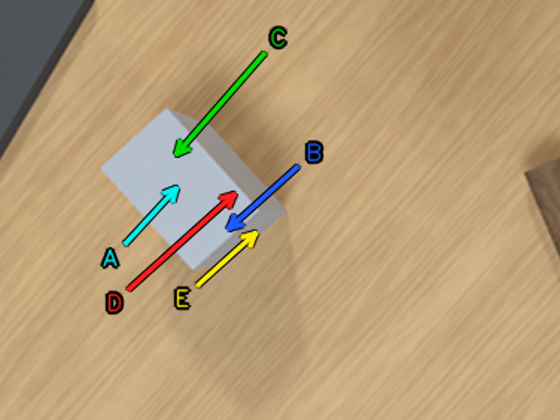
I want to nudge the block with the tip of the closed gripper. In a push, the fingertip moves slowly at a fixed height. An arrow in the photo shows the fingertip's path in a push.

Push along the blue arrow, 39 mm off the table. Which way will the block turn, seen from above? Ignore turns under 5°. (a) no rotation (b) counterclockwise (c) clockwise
c
